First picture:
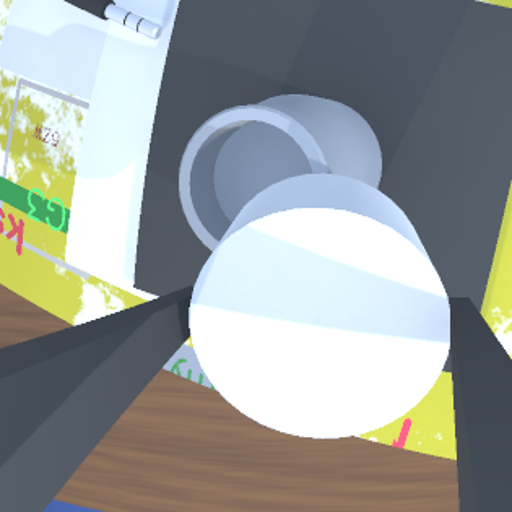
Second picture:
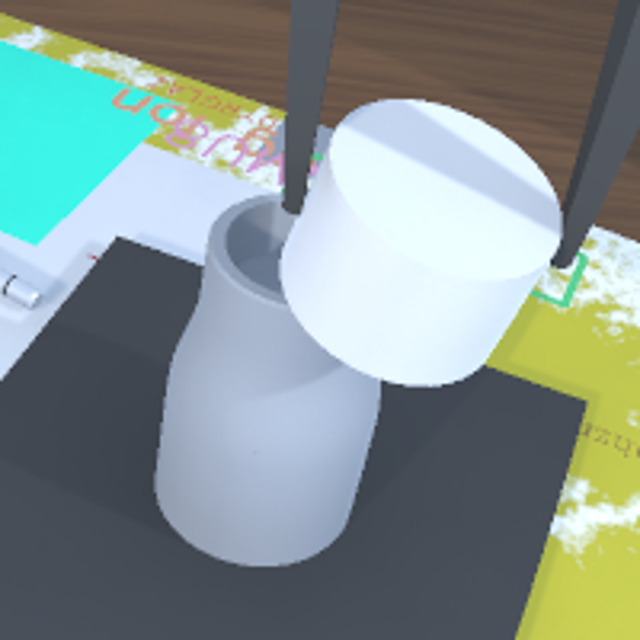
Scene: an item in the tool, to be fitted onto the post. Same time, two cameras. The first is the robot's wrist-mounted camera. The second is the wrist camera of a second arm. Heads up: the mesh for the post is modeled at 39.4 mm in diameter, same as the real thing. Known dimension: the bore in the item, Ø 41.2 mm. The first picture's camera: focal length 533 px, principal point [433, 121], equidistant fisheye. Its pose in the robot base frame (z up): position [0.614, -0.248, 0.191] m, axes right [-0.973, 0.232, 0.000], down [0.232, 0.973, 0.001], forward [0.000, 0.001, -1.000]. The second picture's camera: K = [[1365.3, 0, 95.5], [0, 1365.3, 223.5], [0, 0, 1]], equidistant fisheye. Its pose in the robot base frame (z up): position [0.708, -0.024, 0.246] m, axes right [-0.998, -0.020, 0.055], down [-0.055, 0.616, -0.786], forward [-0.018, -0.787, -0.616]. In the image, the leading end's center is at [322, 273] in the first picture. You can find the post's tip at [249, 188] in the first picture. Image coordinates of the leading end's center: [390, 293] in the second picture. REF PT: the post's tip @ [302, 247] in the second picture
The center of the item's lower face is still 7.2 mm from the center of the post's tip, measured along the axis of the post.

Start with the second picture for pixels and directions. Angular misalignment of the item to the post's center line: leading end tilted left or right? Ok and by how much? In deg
Left, 10°
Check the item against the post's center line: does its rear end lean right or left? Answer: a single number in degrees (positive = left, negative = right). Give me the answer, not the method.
-10
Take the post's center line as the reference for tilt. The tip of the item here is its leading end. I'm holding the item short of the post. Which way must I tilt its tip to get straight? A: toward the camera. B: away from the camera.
A
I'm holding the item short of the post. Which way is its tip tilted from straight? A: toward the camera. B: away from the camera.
B
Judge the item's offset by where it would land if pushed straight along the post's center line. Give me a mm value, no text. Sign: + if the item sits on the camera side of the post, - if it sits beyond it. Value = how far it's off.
17
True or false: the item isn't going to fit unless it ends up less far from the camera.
False
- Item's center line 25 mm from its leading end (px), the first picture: [320, 323]
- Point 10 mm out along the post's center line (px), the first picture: [234, 193]
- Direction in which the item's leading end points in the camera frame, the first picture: [-0.18, -0.09, 0.98]
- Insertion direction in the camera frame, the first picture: [0.00, 0.00, 1.00]
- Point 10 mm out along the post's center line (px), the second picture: [309, 209]
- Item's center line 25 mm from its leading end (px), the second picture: [438, 203]
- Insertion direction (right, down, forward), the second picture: [-0.05, 0.79, 0.62]
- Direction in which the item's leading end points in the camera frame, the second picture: [-0.21, 0.68, 0.70]
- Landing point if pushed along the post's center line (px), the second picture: [383, 321]
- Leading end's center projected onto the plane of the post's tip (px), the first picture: [328, 264]
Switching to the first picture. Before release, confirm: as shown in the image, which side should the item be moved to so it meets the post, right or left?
Left
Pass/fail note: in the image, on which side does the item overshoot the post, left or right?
Right
